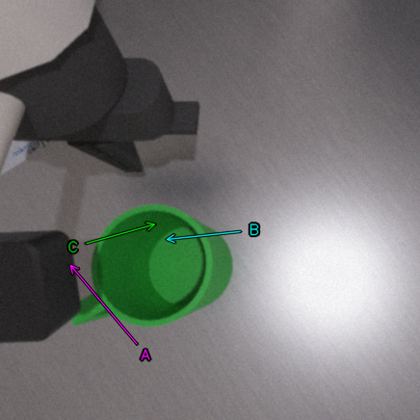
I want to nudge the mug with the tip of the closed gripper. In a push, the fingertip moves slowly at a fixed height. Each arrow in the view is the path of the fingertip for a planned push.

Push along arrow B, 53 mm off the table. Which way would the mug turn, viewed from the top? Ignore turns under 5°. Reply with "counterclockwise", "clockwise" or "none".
counterclockwise
